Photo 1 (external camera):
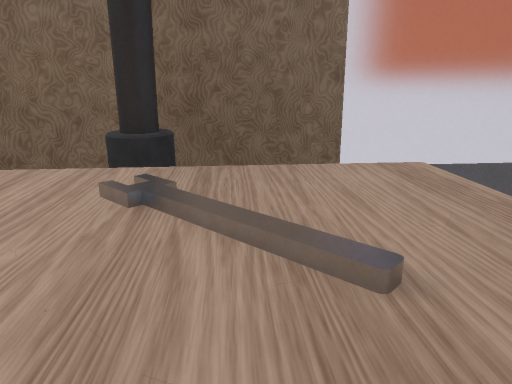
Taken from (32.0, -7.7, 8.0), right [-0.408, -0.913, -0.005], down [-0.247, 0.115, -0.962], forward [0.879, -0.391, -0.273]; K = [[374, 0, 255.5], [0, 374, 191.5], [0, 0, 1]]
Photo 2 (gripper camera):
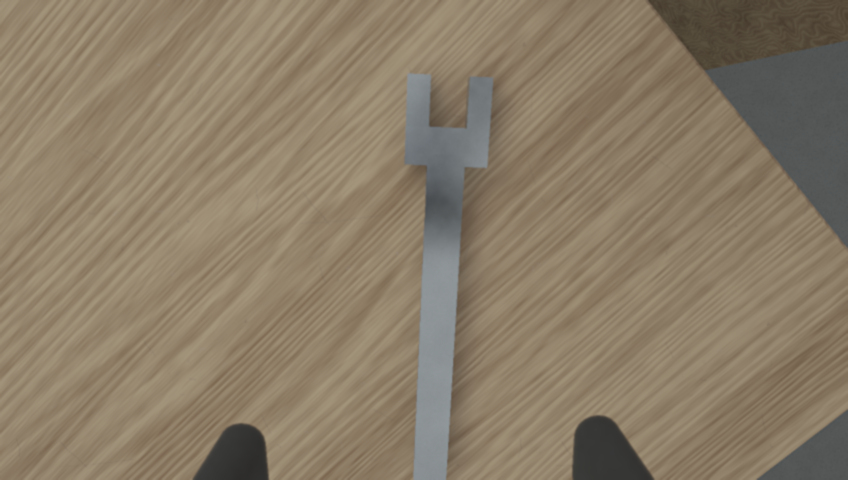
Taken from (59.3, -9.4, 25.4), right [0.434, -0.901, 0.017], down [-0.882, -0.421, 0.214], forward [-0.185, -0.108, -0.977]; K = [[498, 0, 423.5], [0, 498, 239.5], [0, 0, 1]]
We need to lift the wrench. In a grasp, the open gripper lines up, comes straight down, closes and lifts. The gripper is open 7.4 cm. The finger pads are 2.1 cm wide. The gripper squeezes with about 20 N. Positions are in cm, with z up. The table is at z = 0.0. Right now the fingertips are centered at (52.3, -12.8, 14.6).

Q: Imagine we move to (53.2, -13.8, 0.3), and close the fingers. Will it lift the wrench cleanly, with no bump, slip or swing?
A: Yes

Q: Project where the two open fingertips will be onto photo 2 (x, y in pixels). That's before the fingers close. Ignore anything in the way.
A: (371, 276) and (512, 273)

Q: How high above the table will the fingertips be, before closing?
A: 0.3 cm

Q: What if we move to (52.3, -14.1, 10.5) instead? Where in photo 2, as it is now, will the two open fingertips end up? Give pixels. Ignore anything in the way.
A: (340, 392) and (565, 387)

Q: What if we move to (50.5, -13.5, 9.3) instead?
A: (309, 412) and (517, 407)

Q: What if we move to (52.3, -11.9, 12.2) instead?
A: (263, 393) and (517, 388)

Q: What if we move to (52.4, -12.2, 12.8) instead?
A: (268, 405) and (532, 399)

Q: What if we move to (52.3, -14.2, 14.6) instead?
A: (320, 477) and (617, 470)

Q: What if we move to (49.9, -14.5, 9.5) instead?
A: (328, 437) and (534, 432)
